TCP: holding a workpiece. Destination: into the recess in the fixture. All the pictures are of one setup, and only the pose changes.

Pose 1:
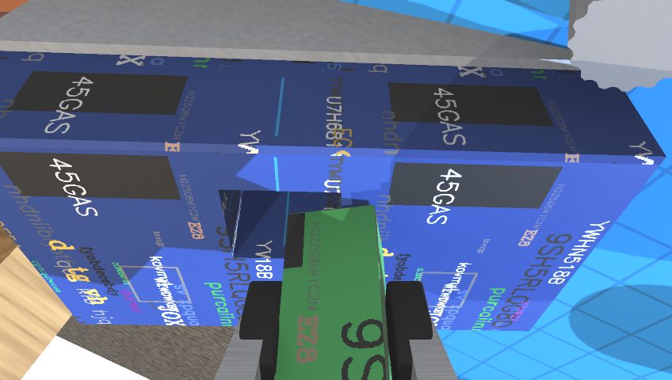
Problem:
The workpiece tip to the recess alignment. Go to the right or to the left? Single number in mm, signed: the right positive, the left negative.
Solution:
-10.9
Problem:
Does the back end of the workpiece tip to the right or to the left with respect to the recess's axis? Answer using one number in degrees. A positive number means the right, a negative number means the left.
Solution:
0
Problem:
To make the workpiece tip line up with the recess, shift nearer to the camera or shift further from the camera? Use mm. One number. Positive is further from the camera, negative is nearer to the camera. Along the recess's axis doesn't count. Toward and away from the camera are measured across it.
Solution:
-0.4
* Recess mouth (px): [282, 227]
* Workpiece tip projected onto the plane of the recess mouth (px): [338, 231]

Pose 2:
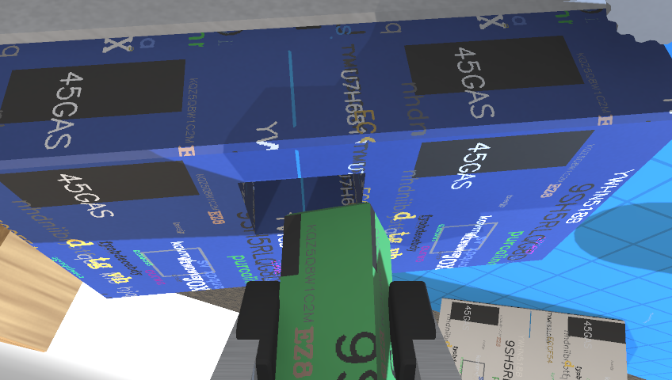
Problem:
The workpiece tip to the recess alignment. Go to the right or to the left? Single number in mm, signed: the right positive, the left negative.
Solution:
-6.3
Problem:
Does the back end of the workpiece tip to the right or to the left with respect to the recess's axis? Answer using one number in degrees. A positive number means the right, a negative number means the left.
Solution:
-6
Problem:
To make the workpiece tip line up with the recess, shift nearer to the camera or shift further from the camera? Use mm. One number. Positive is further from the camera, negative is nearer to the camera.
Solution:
-2.5
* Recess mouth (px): [305, 206]
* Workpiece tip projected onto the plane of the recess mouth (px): [337, 209]

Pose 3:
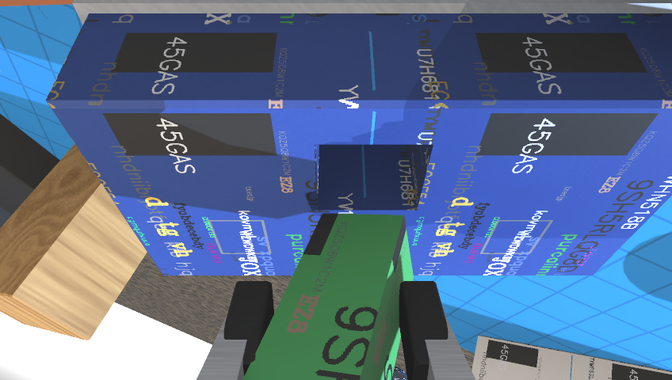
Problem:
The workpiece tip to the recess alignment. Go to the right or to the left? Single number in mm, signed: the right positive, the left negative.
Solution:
0.7
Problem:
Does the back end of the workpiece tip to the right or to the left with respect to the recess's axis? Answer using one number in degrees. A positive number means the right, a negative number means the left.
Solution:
-15
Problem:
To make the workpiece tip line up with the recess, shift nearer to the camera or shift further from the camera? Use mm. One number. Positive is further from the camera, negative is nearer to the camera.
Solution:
-6.4
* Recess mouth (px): [370, 180]
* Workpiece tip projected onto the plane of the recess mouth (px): [367, 198]

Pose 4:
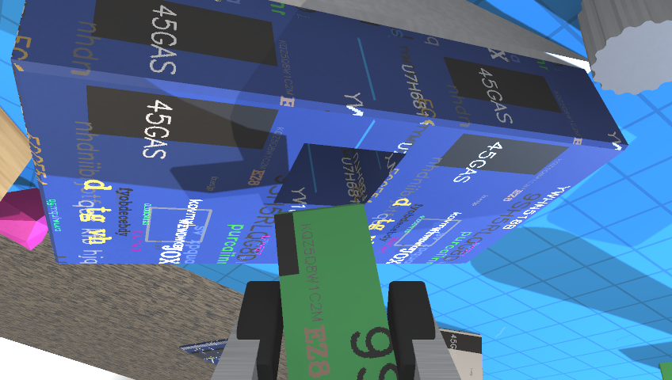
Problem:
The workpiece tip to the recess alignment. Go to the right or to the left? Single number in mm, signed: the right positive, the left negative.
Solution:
5.2
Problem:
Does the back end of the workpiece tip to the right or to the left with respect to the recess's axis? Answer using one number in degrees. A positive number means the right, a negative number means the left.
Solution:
-1
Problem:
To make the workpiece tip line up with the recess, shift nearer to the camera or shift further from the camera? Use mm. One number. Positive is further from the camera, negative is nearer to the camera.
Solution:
3.2
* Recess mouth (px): [337, 179]
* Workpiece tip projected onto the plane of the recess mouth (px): [311, 175]

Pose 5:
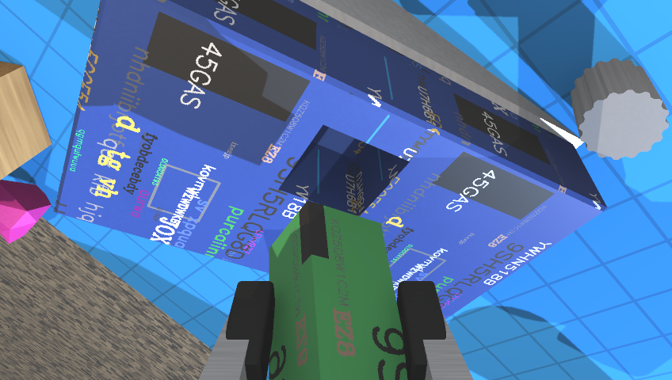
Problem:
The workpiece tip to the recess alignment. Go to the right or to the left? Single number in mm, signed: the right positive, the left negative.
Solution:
4.3
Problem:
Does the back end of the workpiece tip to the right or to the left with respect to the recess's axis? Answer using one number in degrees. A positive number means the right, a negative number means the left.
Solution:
4
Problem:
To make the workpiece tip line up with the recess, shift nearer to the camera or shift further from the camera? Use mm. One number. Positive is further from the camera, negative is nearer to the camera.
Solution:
2.8
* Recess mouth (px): [342, 175]
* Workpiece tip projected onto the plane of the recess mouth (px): [323, 167]

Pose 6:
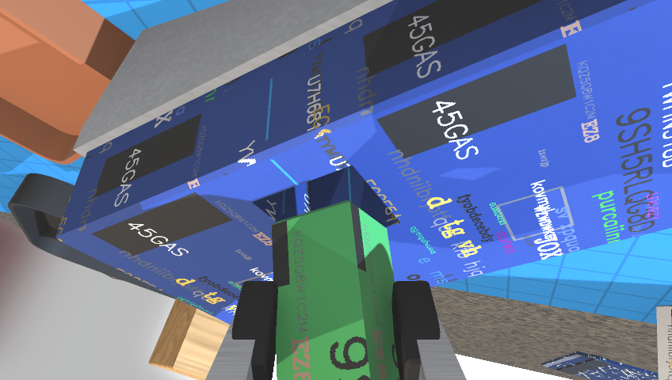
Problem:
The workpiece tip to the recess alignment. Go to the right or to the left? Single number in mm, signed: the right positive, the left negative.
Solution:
-0.3
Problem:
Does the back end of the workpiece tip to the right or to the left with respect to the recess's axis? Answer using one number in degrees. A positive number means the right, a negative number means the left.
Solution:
4
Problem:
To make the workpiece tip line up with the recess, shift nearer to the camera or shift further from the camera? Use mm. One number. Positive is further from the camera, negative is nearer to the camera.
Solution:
3.3
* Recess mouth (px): [329, 212]
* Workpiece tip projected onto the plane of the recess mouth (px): [330, 203]

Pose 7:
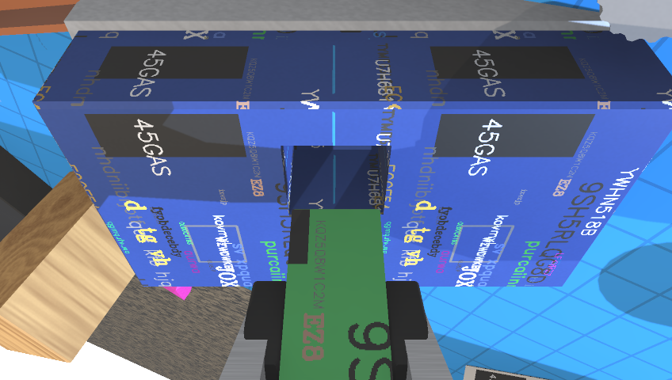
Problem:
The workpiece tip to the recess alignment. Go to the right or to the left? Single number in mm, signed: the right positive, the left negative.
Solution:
0.0
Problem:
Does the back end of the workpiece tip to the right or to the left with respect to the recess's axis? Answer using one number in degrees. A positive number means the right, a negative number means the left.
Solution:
0
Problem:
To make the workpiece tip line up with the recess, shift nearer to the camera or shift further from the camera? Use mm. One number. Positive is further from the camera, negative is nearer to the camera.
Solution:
0.0
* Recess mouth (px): [336, 182]
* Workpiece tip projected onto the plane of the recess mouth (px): [335, 182]
